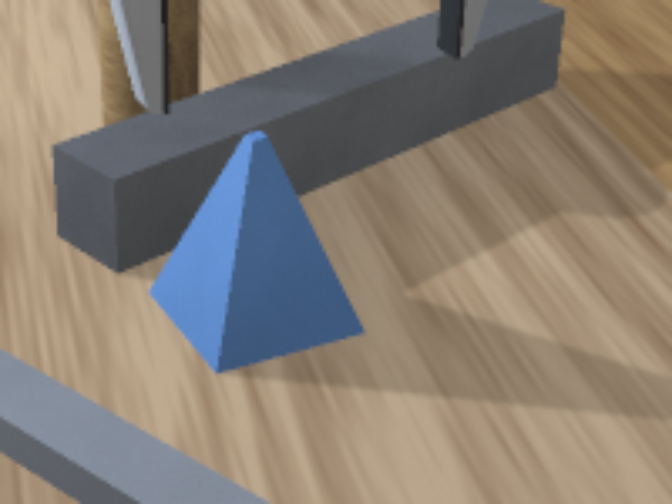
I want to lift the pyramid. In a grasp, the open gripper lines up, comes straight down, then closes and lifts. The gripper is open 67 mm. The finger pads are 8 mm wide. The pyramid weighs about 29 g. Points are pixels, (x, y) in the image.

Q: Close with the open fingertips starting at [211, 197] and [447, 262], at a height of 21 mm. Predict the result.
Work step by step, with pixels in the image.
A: Way in: clear.
The fingers overlap it by 14 mm from their tips.
They meet a corner or a slope.
That's too steep for friction to hold.
Answer: It slips out as the fingers close.
